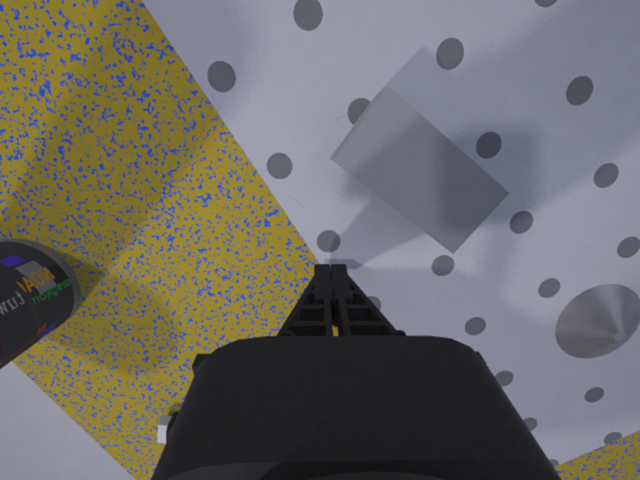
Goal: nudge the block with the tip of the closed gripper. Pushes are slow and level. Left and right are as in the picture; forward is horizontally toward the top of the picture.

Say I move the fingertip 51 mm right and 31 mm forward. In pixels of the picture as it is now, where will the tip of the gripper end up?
[434, 218]

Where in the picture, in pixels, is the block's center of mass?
[414, 174]

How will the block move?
It slides, and turns counterclockwise by about 25° (seen from above).

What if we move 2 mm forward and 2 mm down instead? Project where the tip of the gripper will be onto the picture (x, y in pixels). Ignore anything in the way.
[329, 271]
